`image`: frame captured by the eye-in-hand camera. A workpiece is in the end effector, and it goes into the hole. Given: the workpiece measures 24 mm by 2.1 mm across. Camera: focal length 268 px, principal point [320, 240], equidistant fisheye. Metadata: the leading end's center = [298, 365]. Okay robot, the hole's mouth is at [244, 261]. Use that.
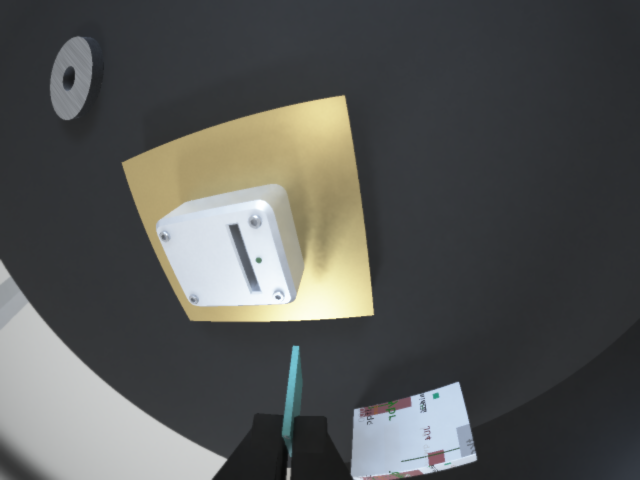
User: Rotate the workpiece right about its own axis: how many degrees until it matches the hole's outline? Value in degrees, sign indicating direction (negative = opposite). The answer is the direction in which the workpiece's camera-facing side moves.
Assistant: -10.5
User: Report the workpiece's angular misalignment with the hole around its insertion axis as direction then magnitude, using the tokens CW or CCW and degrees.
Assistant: CW 10.5
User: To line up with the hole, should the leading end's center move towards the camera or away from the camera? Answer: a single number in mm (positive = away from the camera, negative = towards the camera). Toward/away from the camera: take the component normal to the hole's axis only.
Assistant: -30
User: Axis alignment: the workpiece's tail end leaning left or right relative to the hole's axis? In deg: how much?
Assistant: 4.6° right
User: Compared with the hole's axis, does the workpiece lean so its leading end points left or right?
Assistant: Left
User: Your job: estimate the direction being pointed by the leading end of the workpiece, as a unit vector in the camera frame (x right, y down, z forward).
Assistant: [0.03, -0.48, 0.88]
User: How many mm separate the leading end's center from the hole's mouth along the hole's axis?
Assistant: 9 mm
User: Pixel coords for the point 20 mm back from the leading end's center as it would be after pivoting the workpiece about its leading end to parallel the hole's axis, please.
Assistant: [288, 413]
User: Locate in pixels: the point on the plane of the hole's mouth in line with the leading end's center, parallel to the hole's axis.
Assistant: [302, 346]
